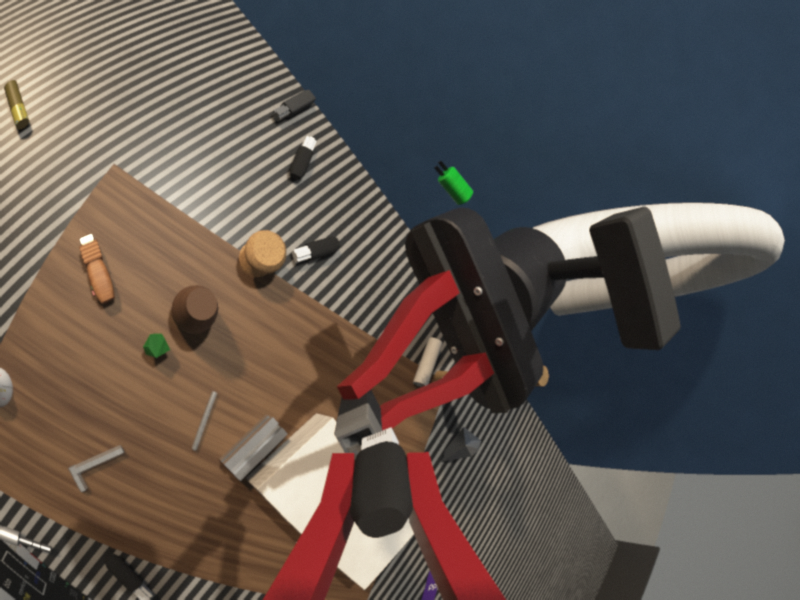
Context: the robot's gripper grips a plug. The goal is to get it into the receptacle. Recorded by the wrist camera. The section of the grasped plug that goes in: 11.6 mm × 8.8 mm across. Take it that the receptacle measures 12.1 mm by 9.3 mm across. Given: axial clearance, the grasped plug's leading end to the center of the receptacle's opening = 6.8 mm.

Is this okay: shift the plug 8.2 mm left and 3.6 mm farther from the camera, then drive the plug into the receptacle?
Yes. It's already straight, so go ahead.
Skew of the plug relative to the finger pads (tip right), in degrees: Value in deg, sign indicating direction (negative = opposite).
0.0
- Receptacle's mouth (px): [358, 440]
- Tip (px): [380, 440]
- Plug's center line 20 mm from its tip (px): [380, 466]
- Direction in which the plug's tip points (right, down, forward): [-0.05, -0.11, 0.99]
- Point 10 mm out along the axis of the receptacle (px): [358, 452]
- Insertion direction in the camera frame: [-0.07, -0.10, 0.99]
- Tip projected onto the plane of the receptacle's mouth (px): [379, 432]
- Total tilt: 1.2°
